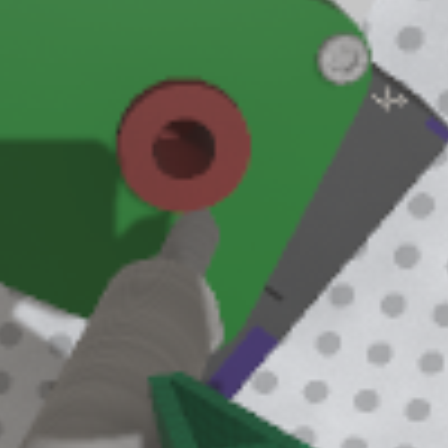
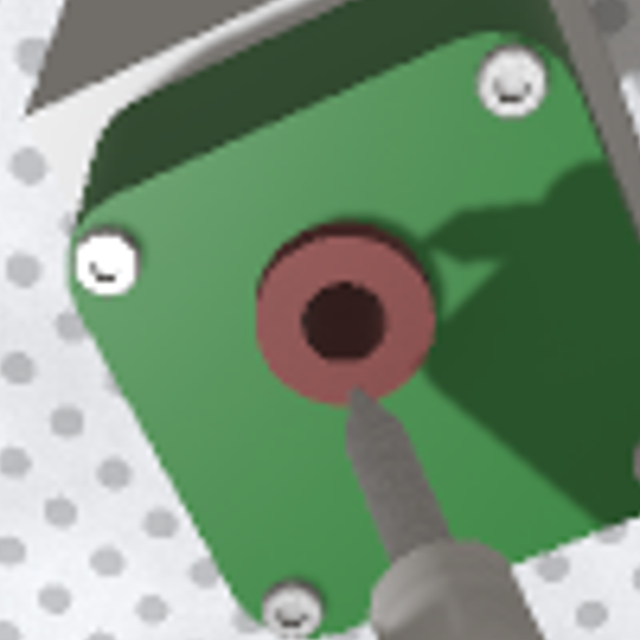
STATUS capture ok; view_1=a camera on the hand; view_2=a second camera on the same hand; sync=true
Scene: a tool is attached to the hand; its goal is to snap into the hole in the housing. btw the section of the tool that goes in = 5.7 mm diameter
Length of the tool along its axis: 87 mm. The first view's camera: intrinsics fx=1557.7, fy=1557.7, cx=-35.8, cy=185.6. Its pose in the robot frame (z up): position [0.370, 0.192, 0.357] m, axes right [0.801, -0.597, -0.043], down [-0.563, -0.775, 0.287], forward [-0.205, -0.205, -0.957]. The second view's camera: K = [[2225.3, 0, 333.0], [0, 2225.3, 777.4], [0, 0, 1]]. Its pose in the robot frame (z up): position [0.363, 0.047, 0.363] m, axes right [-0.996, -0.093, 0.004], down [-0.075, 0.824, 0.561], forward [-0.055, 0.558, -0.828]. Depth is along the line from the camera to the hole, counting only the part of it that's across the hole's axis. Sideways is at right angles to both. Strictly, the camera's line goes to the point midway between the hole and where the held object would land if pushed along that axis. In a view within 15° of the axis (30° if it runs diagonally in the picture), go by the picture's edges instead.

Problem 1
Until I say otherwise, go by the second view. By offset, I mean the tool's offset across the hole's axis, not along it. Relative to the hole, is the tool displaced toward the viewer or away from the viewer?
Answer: Toward the viewer

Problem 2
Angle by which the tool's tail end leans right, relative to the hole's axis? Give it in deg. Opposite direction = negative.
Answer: 11.9

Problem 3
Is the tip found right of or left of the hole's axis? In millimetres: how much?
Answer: right, 0.9 mm

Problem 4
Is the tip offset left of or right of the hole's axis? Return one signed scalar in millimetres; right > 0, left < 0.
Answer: 0.9

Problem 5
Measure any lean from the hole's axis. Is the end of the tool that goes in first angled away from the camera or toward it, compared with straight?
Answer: toward

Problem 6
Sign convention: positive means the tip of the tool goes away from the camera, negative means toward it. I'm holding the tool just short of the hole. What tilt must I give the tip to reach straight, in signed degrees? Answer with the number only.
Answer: 8.2
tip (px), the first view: (206, 210)
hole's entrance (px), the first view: (184, 149)
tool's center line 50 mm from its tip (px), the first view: (128, 383)
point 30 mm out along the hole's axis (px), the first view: (207, 216)
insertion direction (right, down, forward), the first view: [0.04, -0.29, 0.96]
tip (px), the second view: (354, 390)
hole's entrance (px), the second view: (344, 323)
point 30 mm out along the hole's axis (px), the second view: (346, 454)
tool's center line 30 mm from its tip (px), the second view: (434, 581)
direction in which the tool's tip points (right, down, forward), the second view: [-0.21, -0.65, 0.73]
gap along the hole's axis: 21.0 mm
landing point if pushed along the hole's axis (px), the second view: (352, 302)
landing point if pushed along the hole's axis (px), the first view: (189, 164)
